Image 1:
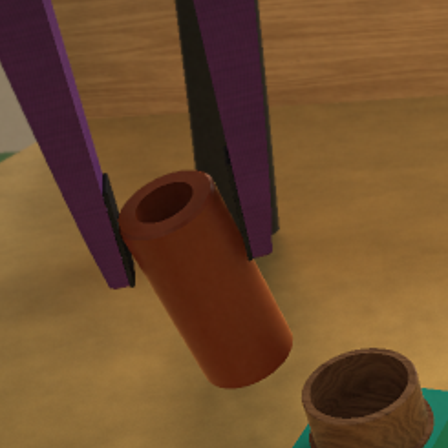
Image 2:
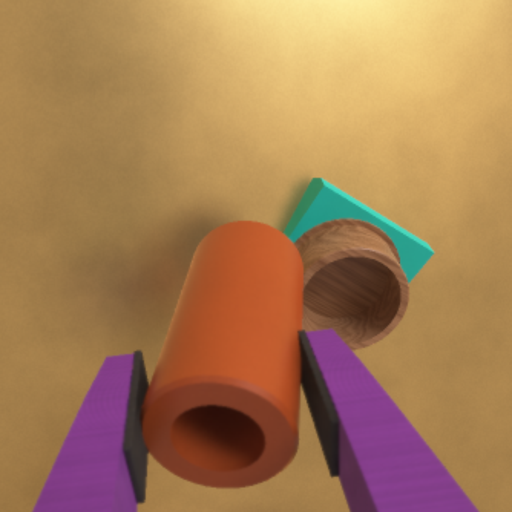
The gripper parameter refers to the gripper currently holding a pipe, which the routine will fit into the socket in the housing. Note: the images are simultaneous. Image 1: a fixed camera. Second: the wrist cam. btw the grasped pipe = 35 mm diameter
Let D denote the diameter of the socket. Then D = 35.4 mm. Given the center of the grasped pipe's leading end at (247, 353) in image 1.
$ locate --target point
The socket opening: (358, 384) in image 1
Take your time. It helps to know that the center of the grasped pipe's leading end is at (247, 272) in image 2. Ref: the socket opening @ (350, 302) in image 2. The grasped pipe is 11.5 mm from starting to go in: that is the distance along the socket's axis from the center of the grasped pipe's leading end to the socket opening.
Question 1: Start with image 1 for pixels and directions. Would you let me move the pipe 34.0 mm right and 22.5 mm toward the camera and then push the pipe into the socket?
No. Swing the pipe's rear end 8° right and 3° away from the camera, pivoting on its tip. Then make that move, and slide it straight in.
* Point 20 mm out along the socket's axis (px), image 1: (345, 340)
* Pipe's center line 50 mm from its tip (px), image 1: (190, 249)
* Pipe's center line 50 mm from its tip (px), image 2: (228, 376)
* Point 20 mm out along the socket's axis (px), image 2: (362, 333)
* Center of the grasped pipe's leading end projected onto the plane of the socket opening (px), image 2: (246, 256)
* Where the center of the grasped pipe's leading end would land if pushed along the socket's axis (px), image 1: (256, 377)
